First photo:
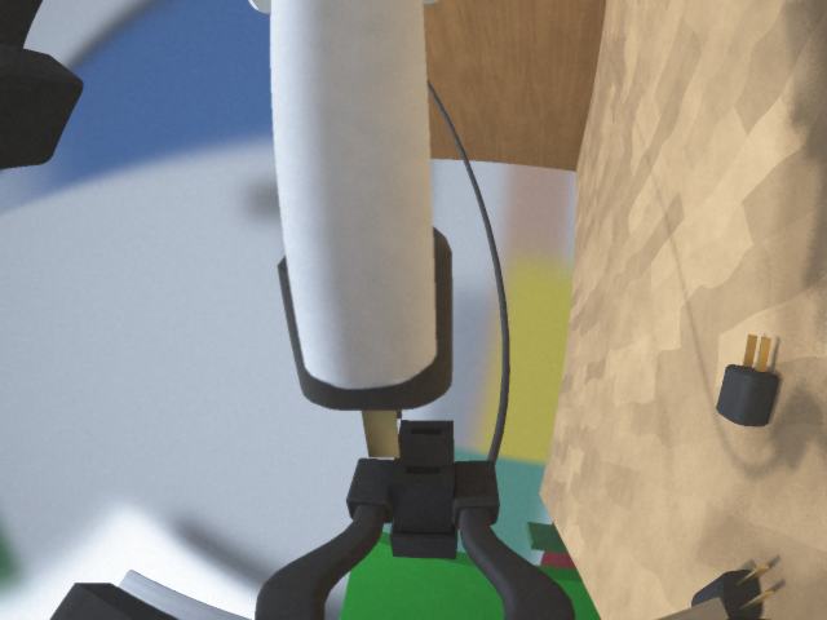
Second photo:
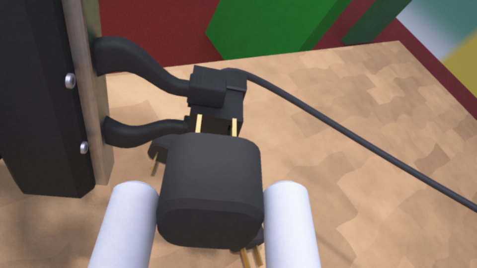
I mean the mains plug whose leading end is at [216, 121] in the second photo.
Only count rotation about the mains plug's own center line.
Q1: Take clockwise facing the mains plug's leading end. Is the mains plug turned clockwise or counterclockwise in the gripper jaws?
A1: Counterclockwise
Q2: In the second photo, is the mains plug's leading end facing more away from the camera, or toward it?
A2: Away
